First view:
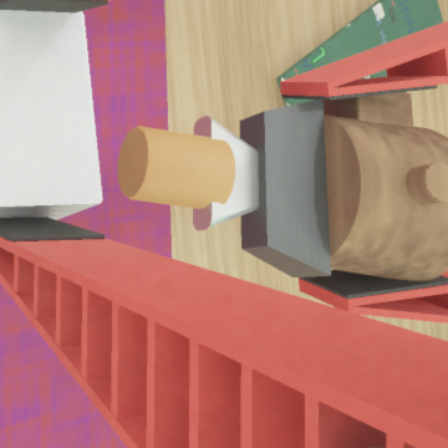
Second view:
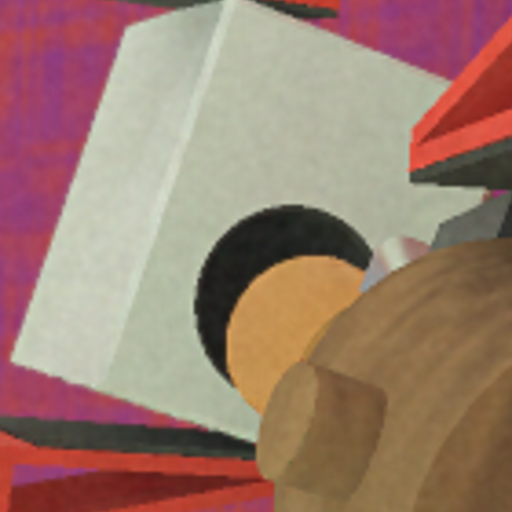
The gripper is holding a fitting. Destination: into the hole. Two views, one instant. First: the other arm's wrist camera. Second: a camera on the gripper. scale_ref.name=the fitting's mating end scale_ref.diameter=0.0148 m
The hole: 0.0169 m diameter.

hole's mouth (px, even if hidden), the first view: (73, 149)
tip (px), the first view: (132, 162)
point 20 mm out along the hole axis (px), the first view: (167, 147)
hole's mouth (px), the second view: (292, 305)
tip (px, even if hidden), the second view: (307, 340)
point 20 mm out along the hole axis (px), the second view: (364, 314)
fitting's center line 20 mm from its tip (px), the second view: (389, 395)
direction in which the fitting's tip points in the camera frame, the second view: [-0.33, -0.19, 0.93]
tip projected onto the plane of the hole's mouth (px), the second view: (268, 333)
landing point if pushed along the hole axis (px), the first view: (76, 163)

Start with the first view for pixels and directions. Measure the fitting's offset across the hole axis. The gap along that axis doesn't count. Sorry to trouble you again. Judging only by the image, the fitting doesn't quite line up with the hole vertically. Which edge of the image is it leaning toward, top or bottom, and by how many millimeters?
Bottom, 3 mm

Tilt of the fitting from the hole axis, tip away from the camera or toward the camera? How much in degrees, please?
2.9° toward

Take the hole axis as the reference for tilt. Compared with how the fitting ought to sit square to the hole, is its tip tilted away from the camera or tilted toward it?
Toward it

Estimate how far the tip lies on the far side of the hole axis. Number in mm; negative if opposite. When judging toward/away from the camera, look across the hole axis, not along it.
-2

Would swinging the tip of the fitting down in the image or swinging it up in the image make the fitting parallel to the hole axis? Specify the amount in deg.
9.1° down

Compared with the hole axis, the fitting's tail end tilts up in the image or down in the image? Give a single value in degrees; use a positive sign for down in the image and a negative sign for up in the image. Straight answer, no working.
9.1

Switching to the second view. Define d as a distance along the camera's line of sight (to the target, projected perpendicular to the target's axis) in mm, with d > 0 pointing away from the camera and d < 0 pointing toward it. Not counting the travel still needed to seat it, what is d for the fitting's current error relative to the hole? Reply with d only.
-2

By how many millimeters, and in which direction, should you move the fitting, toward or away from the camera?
2 mm away from the camera
